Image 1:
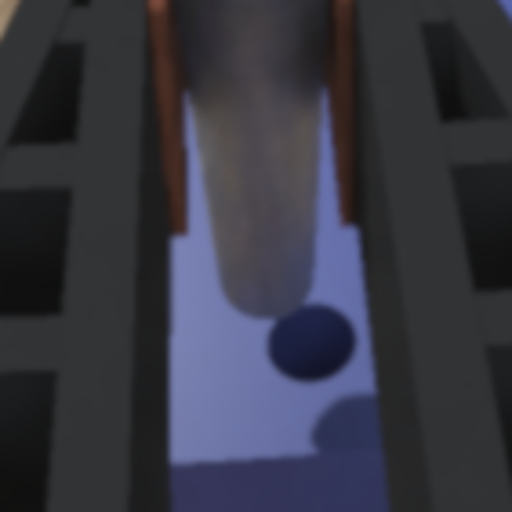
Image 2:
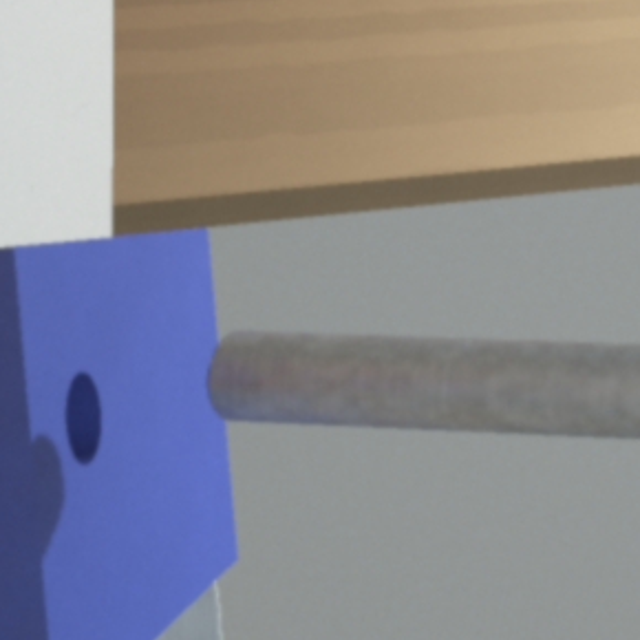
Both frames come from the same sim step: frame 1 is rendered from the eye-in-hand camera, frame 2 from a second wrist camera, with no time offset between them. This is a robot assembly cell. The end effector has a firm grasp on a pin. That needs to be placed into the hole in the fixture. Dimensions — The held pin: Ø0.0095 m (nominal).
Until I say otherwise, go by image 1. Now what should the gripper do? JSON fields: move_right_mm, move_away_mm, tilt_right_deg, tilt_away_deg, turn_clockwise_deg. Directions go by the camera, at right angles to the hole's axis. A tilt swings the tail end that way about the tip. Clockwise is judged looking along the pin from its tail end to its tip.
{"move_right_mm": 2.7, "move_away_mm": -0.4, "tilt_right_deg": -3, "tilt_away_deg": 17, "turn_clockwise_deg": 0}
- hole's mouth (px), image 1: [311, 342]
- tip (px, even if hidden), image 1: [266, 275]
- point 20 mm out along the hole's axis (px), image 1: [287, 244]
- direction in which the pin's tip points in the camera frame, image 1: [0.02, 0.47, 0.88]
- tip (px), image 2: [228, 375]
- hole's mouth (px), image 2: [84, 418]
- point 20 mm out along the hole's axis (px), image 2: [282, 395]
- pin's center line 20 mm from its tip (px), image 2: [408, 382]
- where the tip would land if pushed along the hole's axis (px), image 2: [81, 391]
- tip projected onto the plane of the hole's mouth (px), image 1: [285, 345]
